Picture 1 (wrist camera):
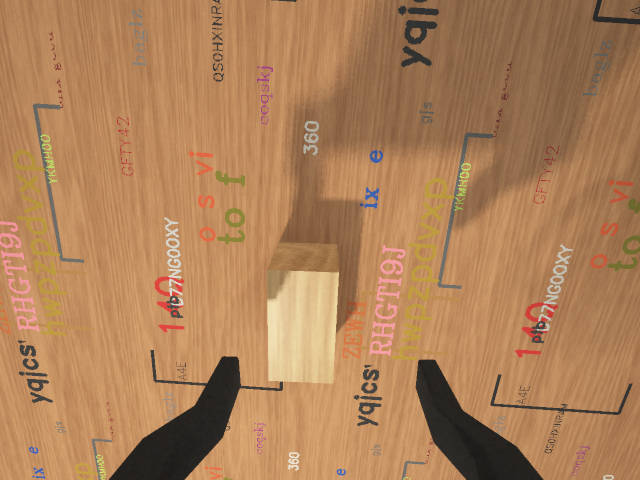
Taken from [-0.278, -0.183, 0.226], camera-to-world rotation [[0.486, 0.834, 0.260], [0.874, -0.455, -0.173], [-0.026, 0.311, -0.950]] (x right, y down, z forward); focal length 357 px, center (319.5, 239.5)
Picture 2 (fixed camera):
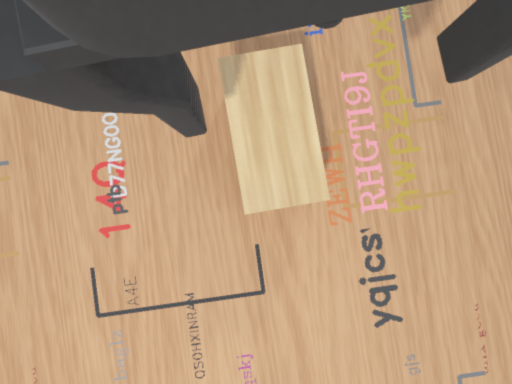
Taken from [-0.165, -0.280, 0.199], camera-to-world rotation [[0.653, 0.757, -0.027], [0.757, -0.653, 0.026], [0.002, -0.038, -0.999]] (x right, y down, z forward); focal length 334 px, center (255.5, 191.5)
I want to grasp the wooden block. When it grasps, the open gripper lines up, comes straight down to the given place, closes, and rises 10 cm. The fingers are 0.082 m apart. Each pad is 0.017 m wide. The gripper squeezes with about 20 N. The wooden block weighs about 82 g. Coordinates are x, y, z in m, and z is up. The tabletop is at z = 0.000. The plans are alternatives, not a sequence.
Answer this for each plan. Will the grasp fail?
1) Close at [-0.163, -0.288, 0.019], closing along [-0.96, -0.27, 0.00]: Yes.
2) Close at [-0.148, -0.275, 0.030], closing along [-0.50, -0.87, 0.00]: Yes.
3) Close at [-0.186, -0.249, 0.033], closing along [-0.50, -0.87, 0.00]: No.
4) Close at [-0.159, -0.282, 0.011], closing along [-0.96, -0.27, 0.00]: Yes.
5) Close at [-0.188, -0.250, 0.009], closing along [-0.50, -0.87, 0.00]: No.
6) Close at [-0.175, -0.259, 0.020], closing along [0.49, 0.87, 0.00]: No.
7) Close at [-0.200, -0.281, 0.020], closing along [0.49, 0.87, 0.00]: Yes.
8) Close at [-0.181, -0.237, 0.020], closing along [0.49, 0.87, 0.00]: No.
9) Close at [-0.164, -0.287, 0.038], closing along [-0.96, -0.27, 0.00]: Yes.
